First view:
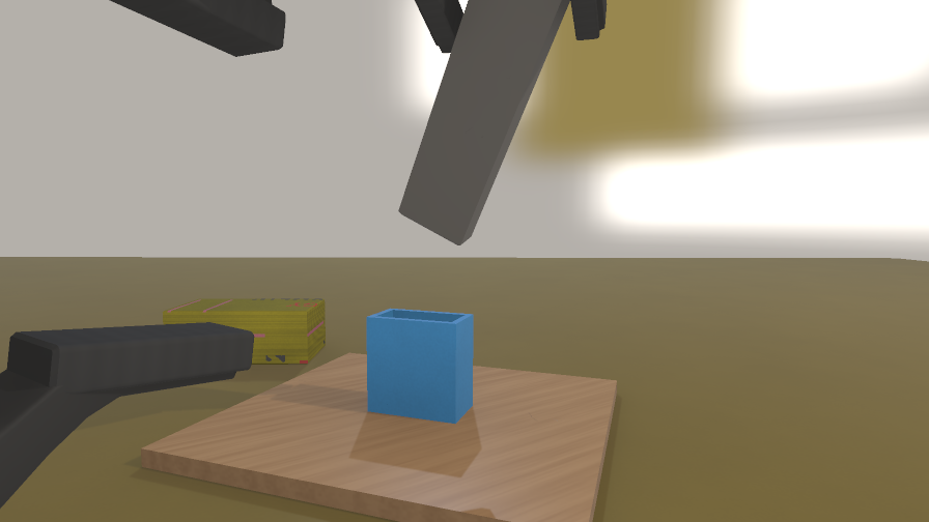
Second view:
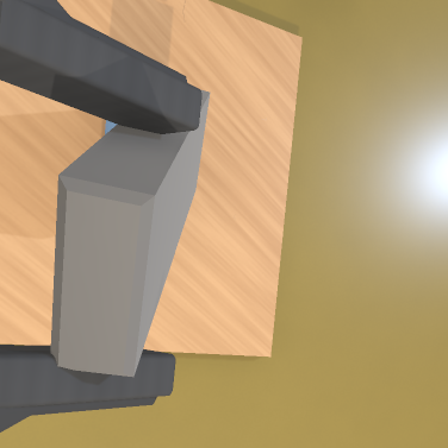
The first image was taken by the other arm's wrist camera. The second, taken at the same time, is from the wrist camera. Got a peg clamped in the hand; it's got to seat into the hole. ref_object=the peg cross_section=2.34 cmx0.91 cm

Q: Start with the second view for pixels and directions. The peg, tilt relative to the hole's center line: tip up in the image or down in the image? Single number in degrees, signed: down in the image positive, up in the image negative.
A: -25
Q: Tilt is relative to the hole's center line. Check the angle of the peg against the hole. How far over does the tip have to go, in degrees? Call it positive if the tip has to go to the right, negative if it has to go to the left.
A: -19°
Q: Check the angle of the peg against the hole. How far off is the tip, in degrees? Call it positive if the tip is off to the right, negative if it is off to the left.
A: +19°
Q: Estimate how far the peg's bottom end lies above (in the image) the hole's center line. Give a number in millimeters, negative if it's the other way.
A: -4
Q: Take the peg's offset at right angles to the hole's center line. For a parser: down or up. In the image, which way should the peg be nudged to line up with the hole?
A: up
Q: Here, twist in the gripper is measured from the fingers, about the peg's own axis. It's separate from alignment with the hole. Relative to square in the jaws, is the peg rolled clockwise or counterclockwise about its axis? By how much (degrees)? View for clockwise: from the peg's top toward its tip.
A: 4° clockwise
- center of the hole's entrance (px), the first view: (420, 315)
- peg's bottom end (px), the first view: (434, 226)
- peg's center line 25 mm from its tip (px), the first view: (460, 157)
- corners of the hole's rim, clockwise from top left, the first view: (375, 316), (393, 309), (465, 314), (451, 322)
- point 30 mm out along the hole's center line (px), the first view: (420, 224)
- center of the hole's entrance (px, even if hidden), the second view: (151, 143)
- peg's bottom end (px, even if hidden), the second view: (183, 136)
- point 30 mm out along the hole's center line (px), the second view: (176, 117)
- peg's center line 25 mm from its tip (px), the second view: (169, 161)
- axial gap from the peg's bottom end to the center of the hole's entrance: 29 mm
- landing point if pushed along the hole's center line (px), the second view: (157, 158)
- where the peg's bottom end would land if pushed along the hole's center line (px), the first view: (434, 315)
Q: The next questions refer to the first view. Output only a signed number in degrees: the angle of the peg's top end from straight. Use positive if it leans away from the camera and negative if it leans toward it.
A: -26
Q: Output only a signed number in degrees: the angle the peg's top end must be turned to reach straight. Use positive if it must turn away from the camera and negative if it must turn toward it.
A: 26
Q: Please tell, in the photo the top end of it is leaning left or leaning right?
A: right
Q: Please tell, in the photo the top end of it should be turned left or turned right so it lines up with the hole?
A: left
